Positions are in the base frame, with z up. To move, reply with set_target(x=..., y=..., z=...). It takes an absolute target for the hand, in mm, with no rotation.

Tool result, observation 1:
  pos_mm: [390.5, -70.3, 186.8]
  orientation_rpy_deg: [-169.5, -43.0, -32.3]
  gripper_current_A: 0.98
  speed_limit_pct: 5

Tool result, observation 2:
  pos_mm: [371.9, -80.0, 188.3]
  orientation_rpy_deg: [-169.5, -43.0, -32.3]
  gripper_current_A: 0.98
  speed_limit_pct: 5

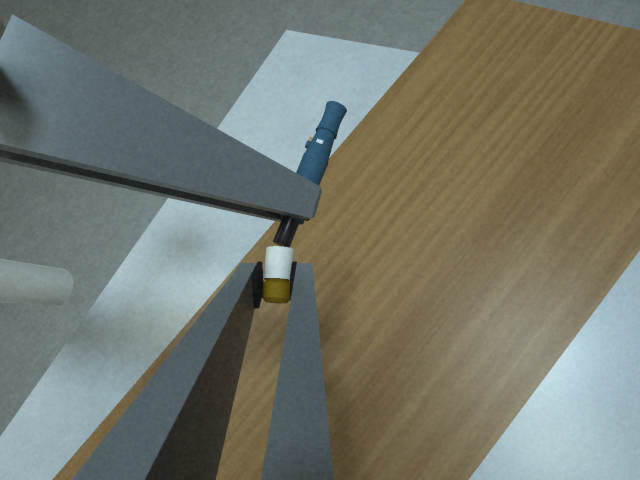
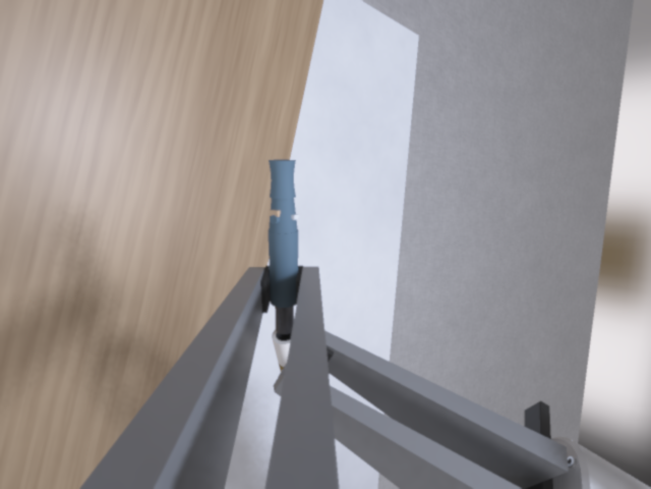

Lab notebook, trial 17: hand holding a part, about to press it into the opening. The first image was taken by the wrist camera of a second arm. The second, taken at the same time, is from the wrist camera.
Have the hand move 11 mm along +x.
set_target(x=382.9, y=-80.0, z=188.3)
